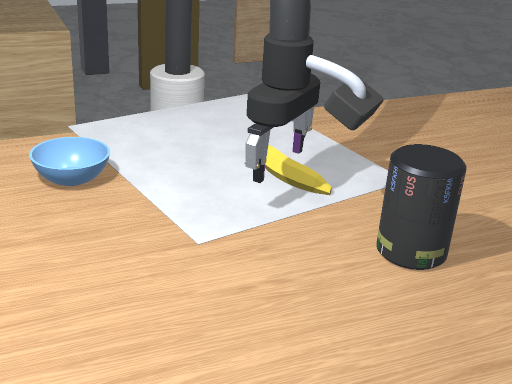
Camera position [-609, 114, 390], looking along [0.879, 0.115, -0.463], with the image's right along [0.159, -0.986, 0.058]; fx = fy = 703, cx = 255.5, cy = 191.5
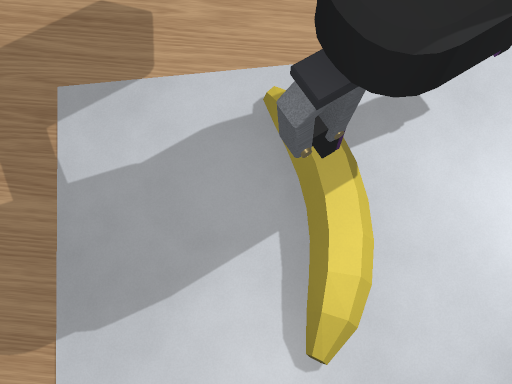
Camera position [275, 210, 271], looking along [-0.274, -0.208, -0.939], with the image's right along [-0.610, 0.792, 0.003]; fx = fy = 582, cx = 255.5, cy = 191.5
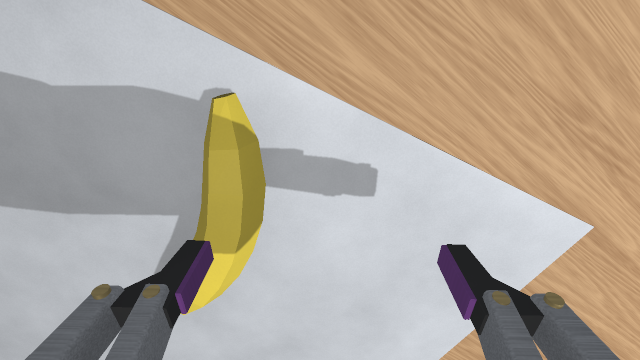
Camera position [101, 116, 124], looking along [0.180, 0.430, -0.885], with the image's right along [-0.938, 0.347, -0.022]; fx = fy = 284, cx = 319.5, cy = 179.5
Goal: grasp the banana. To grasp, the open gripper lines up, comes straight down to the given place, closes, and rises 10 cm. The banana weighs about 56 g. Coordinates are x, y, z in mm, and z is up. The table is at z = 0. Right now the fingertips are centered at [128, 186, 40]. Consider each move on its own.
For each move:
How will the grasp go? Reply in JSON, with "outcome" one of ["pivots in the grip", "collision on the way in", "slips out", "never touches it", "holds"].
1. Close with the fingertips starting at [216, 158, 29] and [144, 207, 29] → {"outcome": "never touches it"}
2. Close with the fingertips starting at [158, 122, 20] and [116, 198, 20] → {"outcome": "slips out"}
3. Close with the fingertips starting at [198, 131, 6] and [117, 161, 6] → {"outcome": "holds"}
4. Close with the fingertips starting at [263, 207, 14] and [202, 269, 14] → {"outcome": "never touches it"}
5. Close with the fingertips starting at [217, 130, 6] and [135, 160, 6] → {"outcome": "holds"}
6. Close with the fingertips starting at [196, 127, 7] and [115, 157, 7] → {"outcome": "holds"}
